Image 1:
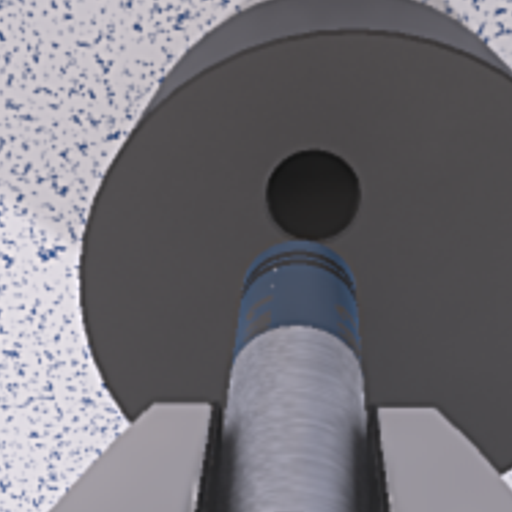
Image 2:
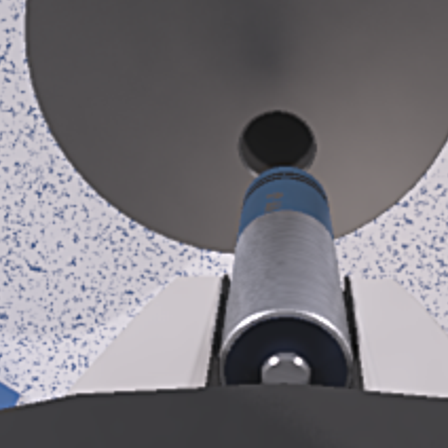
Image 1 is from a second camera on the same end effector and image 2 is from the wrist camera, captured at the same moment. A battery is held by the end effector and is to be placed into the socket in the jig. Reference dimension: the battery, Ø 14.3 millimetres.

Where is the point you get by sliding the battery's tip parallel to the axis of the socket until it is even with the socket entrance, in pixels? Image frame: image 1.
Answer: (300, 207)
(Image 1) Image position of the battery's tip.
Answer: (299, 289)
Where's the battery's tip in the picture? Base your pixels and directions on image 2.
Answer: (285, 207)
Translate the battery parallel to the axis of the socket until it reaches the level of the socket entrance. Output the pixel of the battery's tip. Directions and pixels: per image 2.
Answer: (287, 140)
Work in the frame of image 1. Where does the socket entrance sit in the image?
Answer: (313, 197)
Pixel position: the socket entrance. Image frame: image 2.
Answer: (277, 147)
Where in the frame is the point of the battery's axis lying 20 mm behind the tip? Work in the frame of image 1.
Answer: (296, 378)
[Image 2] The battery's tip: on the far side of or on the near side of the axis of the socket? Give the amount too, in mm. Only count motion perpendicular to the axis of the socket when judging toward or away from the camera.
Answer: near side, 1.7 mm
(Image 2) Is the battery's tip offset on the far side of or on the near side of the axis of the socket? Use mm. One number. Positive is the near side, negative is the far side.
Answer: 1.7
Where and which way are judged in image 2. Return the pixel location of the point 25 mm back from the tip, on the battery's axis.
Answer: (285, 270)
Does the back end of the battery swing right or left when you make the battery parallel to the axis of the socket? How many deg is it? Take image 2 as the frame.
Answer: 0 deg
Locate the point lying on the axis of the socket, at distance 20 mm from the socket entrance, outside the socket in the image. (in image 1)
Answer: (314, 243)
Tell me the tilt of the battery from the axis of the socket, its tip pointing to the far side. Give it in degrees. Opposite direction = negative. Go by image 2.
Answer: 5
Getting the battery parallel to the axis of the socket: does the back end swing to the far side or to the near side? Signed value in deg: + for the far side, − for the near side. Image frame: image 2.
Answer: 5
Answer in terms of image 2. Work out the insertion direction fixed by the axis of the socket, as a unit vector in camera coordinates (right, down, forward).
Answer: [0.02, -0.40, 0.91]
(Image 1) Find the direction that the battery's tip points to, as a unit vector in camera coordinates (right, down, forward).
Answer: [0.03, -0.48, 0.87]
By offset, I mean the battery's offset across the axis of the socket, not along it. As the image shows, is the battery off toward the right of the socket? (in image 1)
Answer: No
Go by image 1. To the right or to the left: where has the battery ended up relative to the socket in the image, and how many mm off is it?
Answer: To the left, 2.1 mm
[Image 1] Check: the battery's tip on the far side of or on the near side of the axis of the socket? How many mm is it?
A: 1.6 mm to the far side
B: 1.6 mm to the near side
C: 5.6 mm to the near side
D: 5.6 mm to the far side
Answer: A
